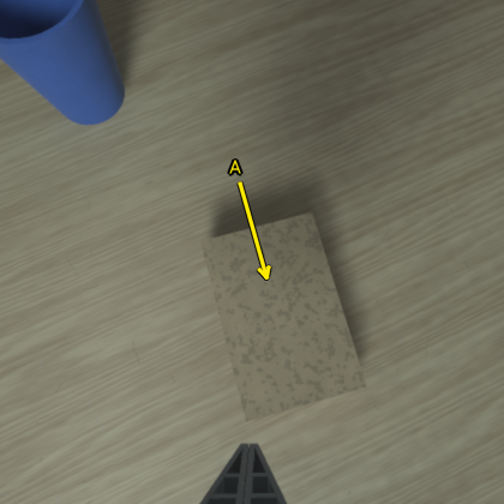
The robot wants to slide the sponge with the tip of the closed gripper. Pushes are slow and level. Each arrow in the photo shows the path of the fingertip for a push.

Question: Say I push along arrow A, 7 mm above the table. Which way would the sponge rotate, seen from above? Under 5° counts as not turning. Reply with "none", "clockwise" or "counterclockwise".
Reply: none
